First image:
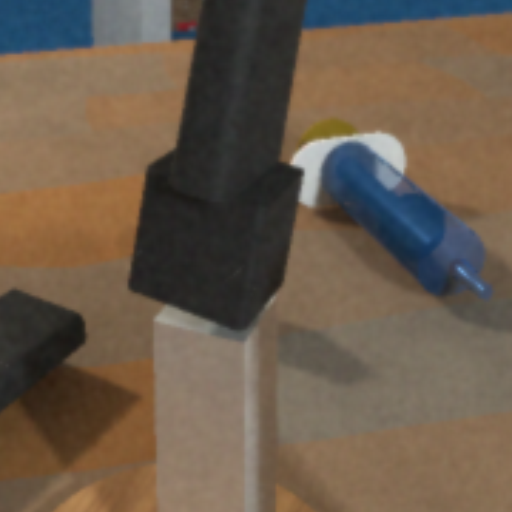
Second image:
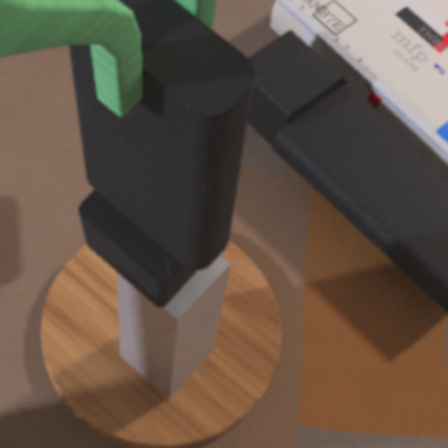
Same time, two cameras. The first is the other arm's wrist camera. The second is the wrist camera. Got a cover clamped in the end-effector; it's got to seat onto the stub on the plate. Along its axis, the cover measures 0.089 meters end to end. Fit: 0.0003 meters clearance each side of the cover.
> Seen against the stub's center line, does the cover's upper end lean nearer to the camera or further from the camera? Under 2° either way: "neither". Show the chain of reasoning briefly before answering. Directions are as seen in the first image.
If it were straight, the cover would be seen about 60° from end-on
It's seen about 63° from end-on
Its upper end leans 63 - 60 = 3° further from the camera, so its leading end points nearer to the camera
Final answer: Further
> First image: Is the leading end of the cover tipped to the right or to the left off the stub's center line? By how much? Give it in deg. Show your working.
Leading end at (207, 286)
50 mm back along its center line: (255, 12)
If it were straight, that would be at (204, 11)
The difference has a component of 50.7 px to the right
At about 6.03 px/mm, that's 50.7 / 6.03 = 8.4 mm
Its upper end leans asin(8.4 / 50) = 10° that way, so its leading end points to the left
Final answer: Left, 10°
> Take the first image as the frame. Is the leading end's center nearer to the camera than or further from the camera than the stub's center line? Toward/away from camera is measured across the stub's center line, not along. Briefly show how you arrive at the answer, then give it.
The first image: leading end at (207, 286), stub at (216, 307)
The second image: leading end at (156, 238), stub at (174, 266)
Let g be the gap along the axis, d the offset away from the first image's camera, and s the offset to the right in the first image
s ≈ -1.7 mm
In the first image it looks 3.5 mm out along the axis: 0.86 g + 0.51 d = 3.5
In the second image it looks -4.1 mm across the axis (right is positive): 0.97 d - 0.24 s = -4.1
Solving: g = 6.8 mm, d = -4.6 mm
Final answer: Nearer
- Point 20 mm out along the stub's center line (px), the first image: (216, 205)
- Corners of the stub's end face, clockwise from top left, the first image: (192, 275), (277, 294), (244, 343), (153, 320)
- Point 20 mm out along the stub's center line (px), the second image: (177, 223)
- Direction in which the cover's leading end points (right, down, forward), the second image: [0.00, 0.33, 0.94]
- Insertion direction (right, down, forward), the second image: [-0.02, 0.48, 0.87]
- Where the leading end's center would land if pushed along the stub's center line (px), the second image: (156, 252)
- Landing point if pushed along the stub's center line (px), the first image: (207, 321)
